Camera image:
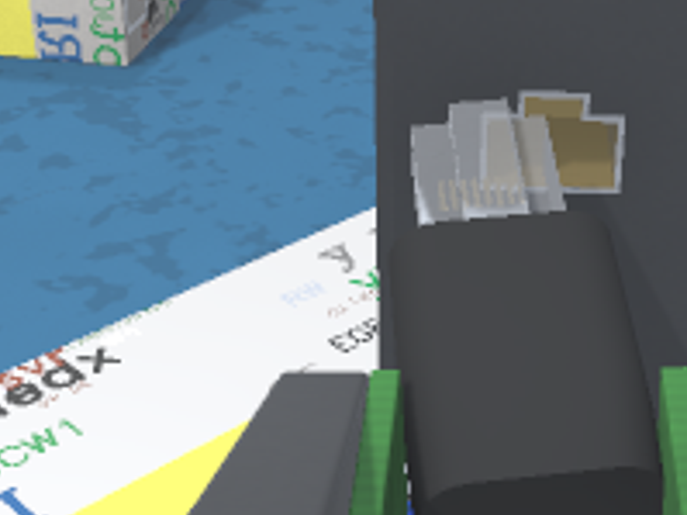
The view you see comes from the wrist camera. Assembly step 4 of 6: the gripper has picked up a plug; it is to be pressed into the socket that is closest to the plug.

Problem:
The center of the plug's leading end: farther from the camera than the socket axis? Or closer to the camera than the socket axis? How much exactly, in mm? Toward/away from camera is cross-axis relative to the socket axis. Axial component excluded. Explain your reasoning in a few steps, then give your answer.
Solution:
Tip at [478, 147], socket at [551, 153]
Gap along the axis ≈ 5.0 mm
Pushed straight in, it lands at [479, 122]
Its miss has a component of 30.8 px closer to the camera
Scale that way ≈ 9.89 px/mm
Offset = 30.8 / 9.89 = 3.1 mm
Answer: closer, 3.1 mm
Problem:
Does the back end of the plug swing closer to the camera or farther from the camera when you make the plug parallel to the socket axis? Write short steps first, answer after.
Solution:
If it were straight, the plug would be seen about 27° from end-on
It's seen about 43° from end-on
Its back end leans 43 - 27 = 16° farther from the camera, so its tip points closer to the camera
Answer: closer
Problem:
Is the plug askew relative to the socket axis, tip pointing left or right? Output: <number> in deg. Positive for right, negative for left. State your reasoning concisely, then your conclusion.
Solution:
Tip at [478, 147]
30 mm back along its center line: [525, 425]
If it were straight, that would be at [466, 341]
The difference has a component of 58.3 px right
At about 14.07 px/mm, that's 58.3 / 14.07 = 4.1 mm
Its back end leans asin(4.1 / 30) = 8° that way, so its tip points left
Answer: -8
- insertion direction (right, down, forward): [0.00, -0.47, 0.88]
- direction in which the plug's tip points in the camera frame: [-0.13, -0.69, 0.71]
